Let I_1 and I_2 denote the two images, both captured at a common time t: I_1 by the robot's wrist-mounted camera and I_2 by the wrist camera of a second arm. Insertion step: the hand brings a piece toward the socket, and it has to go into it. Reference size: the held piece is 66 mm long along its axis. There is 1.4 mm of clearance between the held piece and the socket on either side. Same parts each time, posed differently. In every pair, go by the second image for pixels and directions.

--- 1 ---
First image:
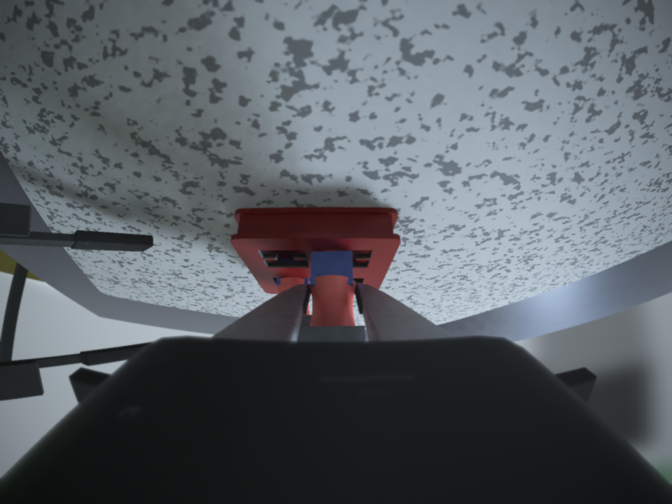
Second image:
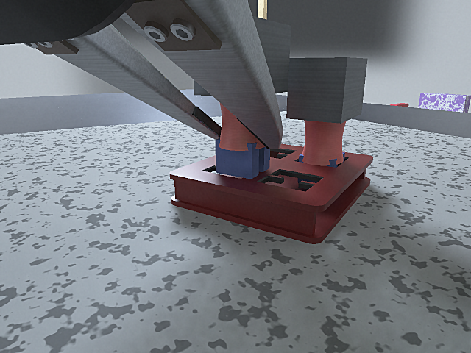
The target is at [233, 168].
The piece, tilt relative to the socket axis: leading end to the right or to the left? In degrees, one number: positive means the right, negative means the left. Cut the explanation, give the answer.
0
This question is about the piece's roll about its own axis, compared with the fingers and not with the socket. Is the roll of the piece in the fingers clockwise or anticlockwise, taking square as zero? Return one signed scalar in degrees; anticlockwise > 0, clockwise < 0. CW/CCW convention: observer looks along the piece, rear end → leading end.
3
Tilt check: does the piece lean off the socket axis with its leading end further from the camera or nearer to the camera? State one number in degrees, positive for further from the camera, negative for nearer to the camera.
0
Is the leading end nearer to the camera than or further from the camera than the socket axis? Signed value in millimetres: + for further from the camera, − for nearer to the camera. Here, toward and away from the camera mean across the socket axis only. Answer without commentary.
-5.9
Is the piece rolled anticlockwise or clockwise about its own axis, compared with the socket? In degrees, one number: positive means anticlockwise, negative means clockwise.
3
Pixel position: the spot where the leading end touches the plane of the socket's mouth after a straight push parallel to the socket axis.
[243, 172]
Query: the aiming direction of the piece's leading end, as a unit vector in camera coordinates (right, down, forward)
[0.00, 0.95, 0.31]

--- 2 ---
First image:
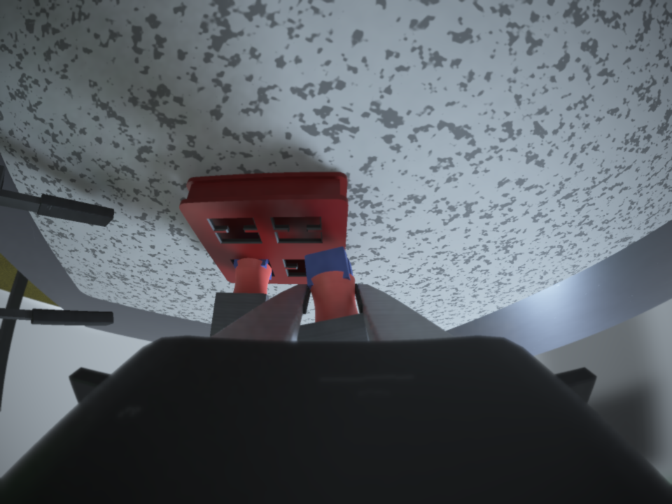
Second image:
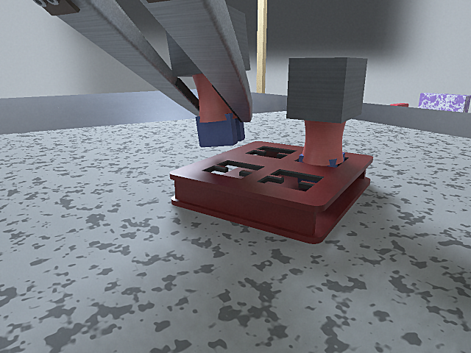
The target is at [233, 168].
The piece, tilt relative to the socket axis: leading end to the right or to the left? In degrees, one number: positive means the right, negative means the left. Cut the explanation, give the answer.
6
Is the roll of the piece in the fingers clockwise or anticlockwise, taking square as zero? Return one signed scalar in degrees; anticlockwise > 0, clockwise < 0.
13
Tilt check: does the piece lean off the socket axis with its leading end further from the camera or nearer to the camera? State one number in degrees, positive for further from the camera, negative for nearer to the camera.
-4
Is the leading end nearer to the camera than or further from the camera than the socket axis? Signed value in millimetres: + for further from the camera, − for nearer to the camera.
18.3
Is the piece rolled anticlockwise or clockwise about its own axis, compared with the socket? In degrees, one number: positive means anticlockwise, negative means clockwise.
13
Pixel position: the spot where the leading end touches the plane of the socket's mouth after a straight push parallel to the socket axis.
[223, 159]
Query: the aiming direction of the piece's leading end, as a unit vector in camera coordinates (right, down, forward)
[0.12, 0.96, 0.25]

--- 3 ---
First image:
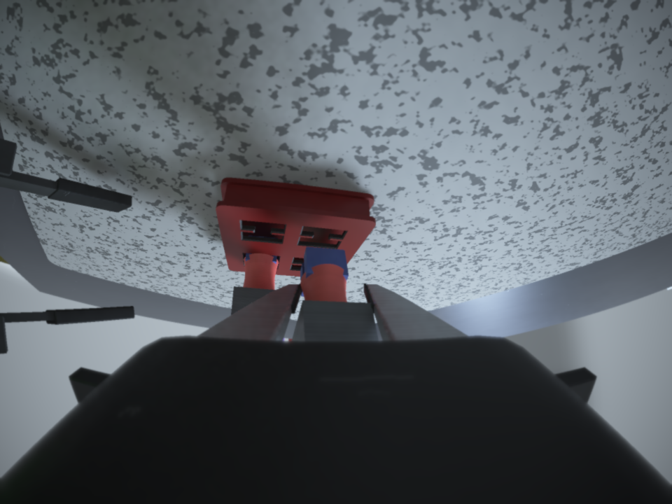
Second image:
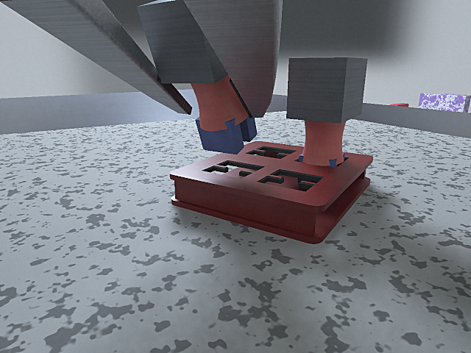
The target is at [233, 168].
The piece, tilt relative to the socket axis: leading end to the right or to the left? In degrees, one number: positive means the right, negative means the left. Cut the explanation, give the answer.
11
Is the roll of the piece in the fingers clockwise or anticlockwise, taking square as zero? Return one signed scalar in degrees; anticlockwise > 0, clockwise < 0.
-13
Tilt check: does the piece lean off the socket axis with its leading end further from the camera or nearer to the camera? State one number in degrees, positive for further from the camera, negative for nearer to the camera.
15
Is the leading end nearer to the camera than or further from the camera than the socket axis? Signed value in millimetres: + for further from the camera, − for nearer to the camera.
-2.4
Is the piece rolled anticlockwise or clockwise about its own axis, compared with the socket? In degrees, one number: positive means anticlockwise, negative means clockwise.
-1
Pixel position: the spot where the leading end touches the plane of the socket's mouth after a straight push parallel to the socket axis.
[231, 169]
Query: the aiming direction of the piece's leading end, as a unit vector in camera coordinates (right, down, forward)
[0.19, 0.82, 0.53]

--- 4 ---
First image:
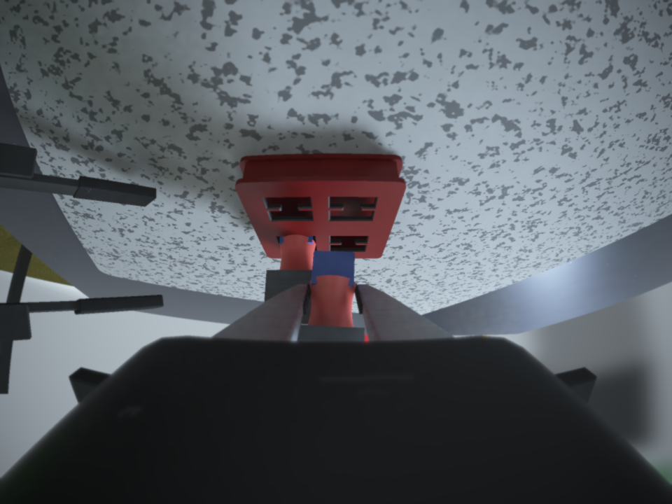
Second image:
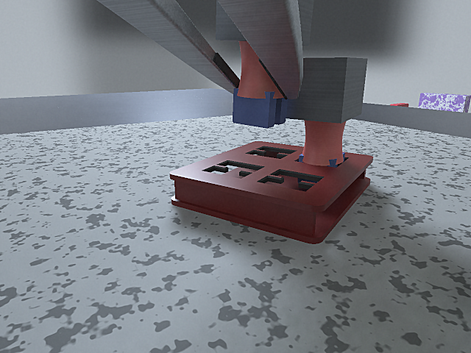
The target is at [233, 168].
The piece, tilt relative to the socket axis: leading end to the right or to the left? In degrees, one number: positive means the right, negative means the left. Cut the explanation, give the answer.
-3
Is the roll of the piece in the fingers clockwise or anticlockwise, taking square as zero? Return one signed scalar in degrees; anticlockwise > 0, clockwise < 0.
0
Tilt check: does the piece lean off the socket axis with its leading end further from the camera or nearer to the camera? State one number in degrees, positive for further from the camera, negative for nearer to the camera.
1
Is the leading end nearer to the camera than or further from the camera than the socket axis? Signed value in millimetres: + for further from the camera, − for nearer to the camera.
3.6
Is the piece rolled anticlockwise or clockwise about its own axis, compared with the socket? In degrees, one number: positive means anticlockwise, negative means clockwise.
0
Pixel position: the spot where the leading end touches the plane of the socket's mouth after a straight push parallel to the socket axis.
[258, 166]
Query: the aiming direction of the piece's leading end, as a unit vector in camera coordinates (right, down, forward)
[-0.04, 0.94, 0.33]
